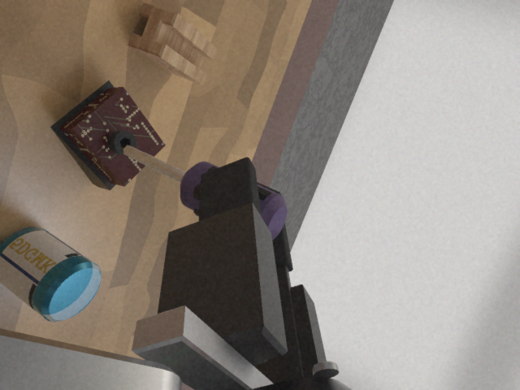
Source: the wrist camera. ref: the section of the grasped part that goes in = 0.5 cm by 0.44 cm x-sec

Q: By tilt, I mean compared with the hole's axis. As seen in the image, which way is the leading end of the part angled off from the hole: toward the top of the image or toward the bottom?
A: top

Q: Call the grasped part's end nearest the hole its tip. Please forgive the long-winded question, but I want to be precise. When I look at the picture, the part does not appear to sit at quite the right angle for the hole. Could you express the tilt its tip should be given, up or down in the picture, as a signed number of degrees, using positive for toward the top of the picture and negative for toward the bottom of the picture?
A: -14°

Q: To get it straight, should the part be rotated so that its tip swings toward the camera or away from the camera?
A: Away from the camera

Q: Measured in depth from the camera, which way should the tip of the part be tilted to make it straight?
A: Away from the camera

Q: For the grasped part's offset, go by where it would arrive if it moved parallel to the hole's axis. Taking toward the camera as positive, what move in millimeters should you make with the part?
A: -4.0 mm

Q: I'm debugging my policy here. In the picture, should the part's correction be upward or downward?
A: Upward

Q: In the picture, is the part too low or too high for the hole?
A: It's too low in the picture.

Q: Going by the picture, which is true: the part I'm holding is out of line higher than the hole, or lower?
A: lower
